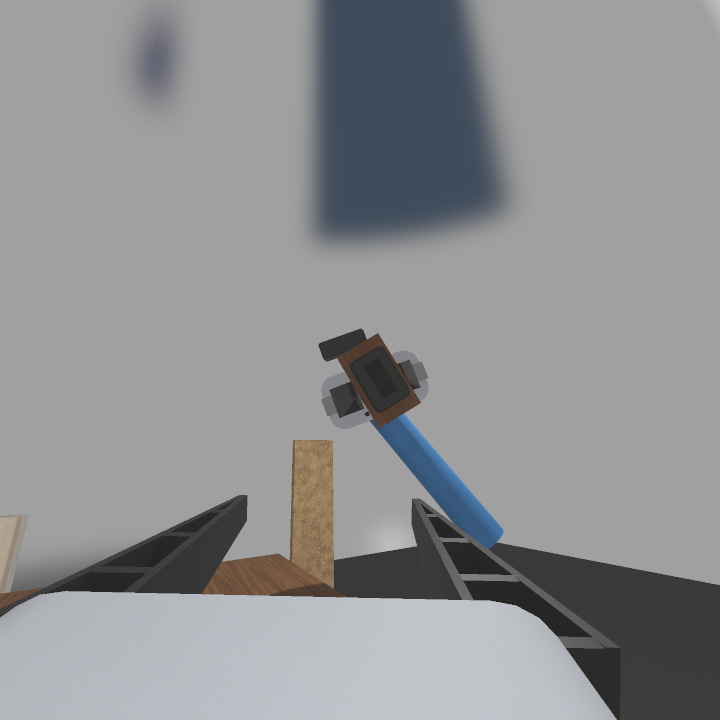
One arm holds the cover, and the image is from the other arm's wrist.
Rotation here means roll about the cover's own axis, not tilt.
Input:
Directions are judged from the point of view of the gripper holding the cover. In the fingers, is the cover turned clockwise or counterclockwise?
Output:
clockwise
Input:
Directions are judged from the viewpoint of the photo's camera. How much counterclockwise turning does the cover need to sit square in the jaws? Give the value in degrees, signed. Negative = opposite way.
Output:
-10
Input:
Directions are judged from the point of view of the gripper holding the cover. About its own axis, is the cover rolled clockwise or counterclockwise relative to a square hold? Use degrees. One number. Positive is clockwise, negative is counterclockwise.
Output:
10
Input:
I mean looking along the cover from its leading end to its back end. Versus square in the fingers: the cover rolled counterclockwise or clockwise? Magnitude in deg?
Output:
10° counterclockwise
